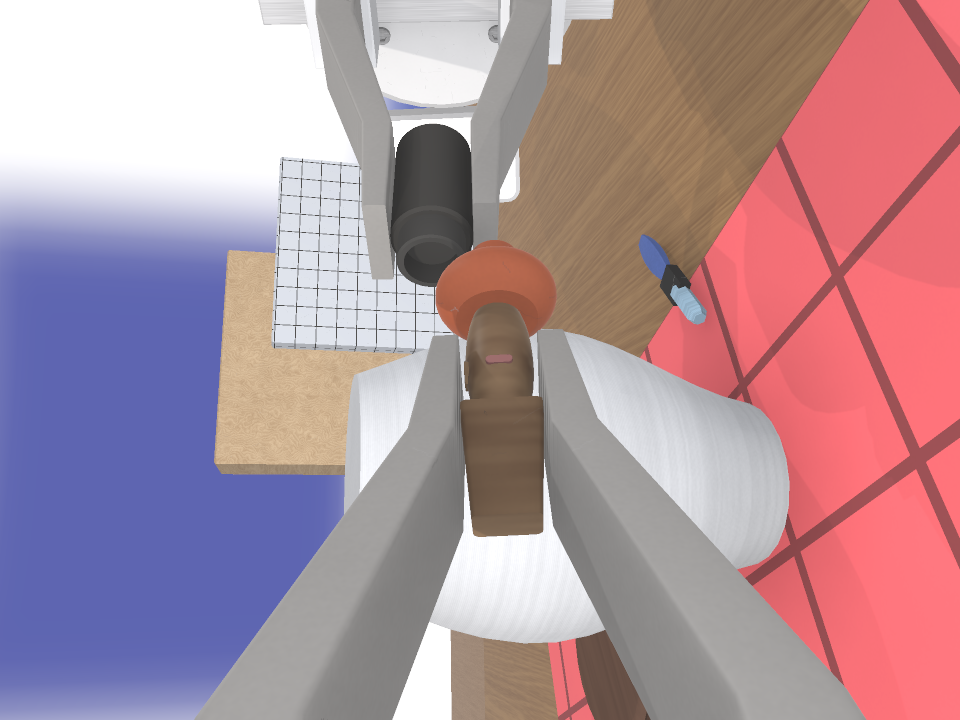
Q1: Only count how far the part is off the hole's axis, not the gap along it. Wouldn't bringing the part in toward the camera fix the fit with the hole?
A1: No
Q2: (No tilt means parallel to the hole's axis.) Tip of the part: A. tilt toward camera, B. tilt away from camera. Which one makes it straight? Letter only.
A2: B
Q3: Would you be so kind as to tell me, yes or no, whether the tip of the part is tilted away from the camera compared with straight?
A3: No
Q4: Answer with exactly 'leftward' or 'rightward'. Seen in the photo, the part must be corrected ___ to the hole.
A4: leftward
